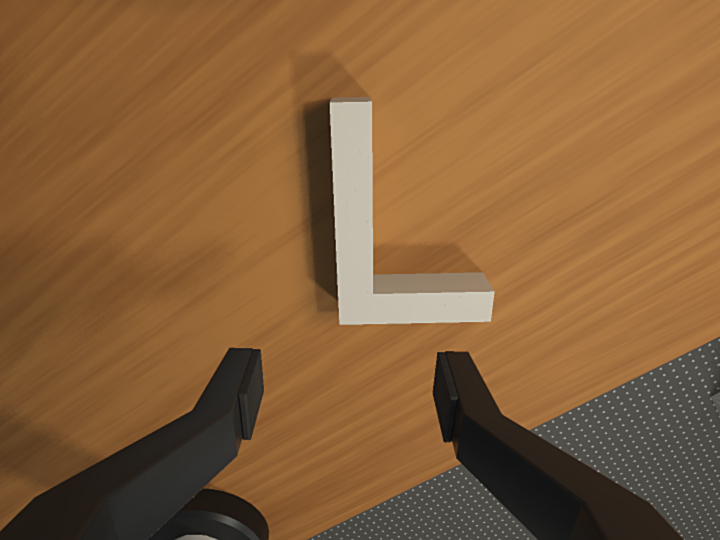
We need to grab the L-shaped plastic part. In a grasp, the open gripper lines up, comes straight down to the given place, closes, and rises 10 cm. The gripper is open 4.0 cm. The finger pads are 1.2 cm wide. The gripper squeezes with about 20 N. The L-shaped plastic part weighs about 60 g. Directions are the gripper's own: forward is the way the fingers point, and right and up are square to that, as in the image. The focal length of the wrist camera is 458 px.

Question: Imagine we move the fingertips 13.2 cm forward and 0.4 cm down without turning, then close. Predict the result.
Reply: It's held firmly, and lifts cleanly.
